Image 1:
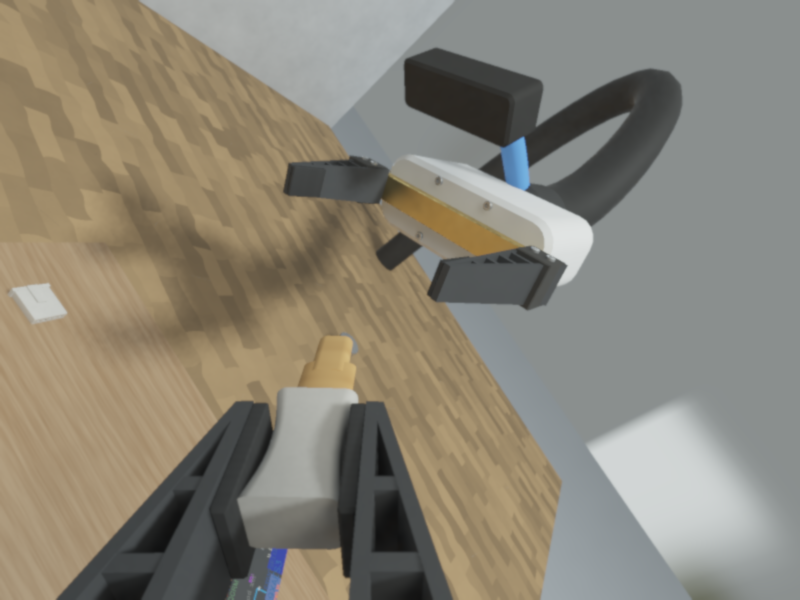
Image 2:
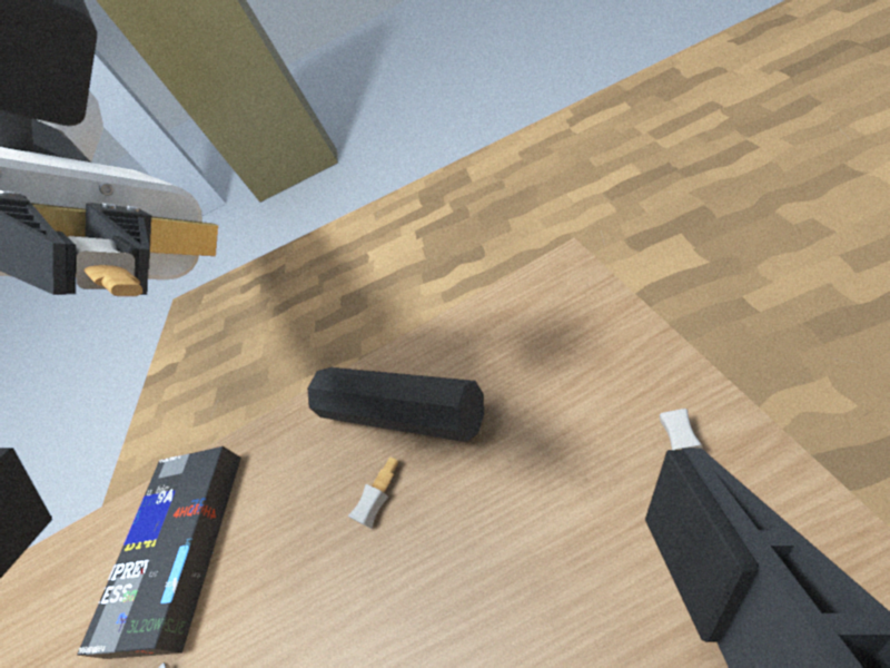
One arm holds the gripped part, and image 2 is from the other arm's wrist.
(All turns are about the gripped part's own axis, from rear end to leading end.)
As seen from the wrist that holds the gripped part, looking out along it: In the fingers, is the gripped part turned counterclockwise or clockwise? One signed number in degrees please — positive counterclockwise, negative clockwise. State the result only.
0
